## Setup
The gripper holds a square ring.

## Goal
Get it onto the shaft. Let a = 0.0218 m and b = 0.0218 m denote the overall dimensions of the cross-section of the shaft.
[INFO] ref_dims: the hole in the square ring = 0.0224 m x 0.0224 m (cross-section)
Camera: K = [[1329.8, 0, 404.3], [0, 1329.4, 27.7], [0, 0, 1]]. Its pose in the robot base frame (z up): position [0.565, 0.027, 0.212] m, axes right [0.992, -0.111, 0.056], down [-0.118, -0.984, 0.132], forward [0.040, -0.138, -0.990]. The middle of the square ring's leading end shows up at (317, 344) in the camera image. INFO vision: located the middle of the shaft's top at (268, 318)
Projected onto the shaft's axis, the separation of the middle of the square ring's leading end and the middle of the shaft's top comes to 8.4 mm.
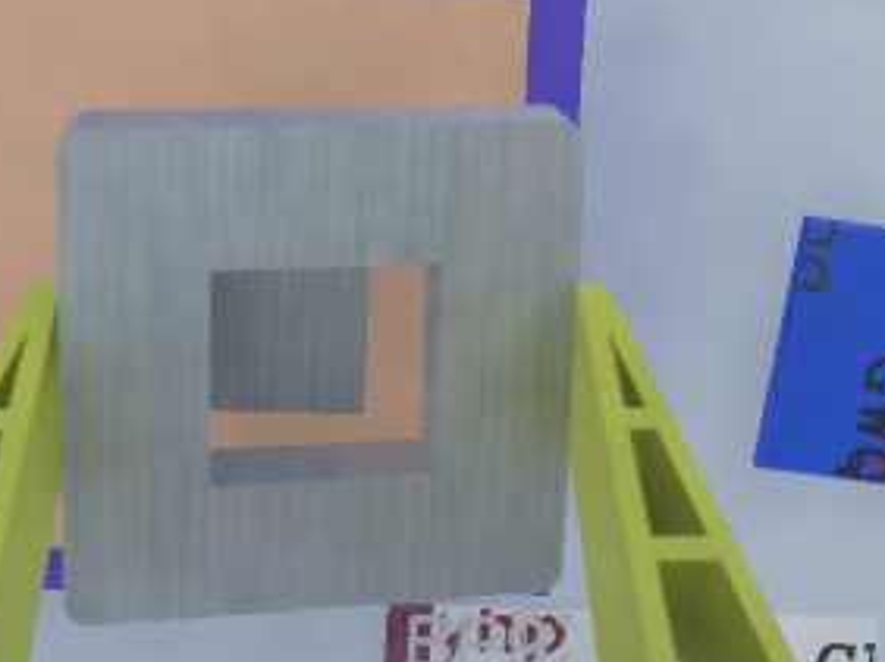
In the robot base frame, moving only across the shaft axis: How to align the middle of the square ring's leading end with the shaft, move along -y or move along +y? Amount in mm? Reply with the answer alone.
+y, 0.5 mm

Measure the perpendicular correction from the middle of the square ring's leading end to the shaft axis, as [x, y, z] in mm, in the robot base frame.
[-5.4, 0.5, 0.0]

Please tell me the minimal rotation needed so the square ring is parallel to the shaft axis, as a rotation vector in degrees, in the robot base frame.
[-4, -6, 0]

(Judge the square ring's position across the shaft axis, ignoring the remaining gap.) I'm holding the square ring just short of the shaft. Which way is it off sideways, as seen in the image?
Right.

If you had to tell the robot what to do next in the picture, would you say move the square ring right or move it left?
I'd say move it left.

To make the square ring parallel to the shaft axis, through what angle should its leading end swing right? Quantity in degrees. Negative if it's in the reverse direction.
7

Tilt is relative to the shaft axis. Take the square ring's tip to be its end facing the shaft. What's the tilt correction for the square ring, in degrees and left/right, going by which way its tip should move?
7° right

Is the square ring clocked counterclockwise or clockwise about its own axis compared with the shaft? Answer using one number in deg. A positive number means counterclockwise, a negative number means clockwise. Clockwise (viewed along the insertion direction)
1

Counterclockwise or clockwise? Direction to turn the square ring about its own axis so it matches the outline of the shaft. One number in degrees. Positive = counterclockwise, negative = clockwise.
-1

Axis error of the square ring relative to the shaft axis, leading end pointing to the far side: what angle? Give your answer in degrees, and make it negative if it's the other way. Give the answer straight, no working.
-3

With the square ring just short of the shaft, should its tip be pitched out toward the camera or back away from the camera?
Back away from the camera

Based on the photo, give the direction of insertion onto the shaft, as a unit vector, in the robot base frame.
[0.00, 0.00, -1.00]

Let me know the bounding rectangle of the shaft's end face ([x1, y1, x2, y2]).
[166, 219, 371, 414]

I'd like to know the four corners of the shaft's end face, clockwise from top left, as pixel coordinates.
(171, 219), (371, 224), (363, 414), (166, 410)

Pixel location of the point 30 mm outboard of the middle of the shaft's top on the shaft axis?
(253, 437)

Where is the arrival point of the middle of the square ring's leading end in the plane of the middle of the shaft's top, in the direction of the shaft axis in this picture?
(318, 316)

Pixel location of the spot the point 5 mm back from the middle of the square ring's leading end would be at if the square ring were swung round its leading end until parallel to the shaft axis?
(317, 362)
